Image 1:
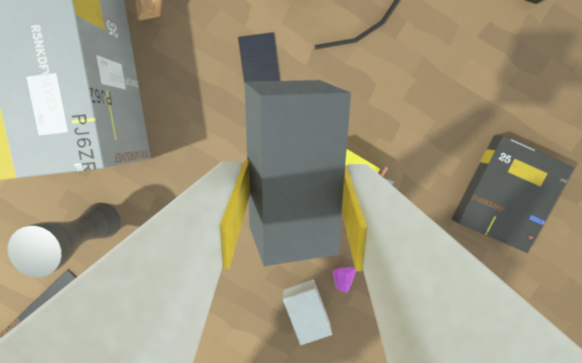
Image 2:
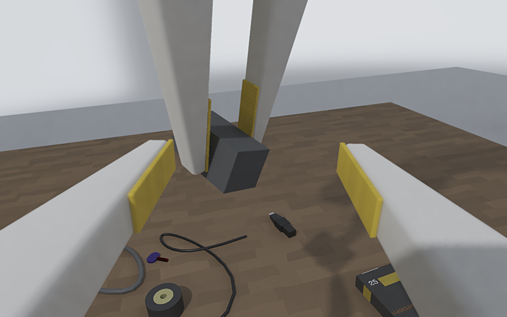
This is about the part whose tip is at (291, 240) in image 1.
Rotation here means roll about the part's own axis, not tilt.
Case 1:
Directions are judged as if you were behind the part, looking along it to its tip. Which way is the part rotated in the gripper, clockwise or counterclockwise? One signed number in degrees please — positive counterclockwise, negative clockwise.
17
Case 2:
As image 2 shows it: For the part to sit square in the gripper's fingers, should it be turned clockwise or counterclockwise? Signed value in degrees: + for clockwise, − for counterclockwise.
-17
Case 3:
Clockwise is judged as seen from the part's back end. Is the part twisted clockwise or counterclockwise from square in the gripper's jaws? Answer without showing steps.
Counterclockwise
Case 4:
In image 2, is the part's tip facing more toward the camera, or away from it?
Toward
